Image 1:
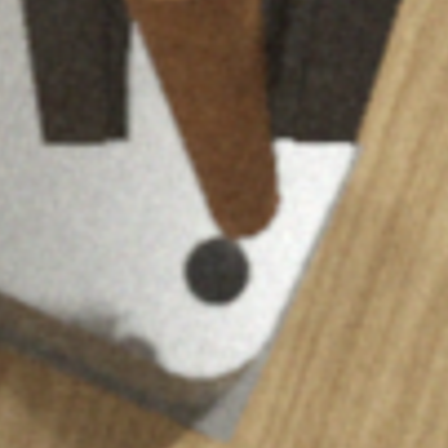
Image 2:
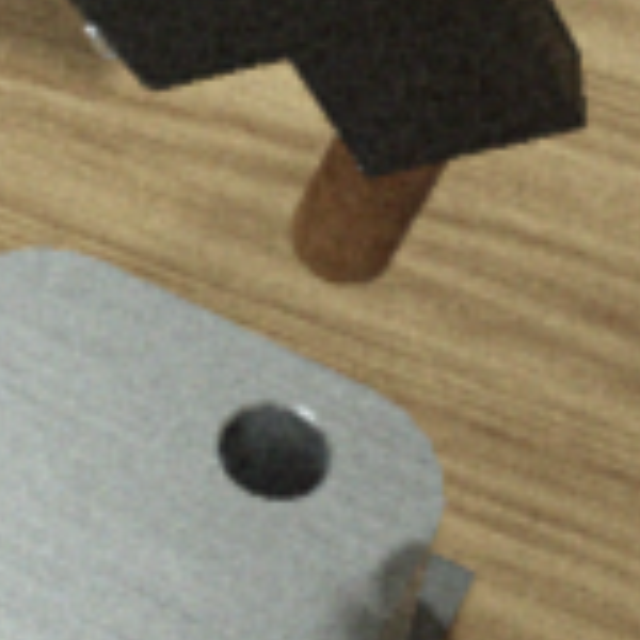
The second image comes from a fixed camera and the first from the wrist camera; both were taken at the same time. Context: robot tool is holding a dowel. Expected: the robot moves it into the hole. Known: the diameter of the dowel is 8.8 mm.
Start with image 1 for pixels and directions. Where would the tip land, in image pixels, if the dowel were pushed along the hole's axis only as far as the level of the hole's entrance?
(218, 284)

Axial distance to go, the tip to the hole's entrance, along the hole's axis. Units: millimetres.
30 mm

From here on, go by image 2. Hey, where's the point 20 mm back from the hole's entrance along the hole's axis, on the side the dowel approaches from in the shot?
(305, 311)

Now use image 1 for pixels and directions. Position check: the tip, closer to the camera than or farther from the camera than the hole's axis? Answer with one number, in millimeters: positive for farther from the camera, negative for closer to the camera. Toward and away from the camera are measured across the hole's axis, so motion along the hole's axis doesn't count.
-2

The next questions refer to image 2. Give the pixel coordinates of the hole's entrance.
(275, 450)

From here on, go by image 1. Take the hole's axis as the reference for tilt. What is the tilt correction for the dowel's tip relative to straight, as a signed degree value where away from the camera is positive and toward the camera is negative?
-9°

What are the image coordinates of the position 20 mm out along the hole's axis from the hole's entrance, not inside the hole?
(233, 218)

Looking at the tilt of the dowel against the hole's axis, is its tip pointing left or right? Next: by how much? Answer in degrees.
right, 8°

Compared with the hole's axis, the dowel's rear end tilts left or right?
left

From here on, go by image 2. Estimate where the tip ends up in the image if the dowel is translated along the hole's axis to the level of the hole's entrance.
(295, 450)

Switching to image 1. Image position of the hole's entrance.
(217, 271)

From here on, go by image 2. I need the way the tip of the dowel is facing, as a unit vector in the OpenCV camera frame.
[-0.15, 0.55, 0.82]

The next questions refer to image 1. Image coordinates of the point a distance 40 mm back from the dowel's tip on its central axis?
(210, 61)

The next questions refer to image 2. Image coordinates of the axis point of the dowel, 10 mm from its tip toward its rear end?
(373, 181)

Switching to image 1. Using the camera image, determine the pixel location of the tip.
(244, 201)

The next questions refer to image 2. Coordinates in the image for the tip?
(342, 237)

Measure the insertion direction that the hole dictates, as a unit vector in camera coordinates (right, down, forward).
[-0.06, 0.71, 0.70]
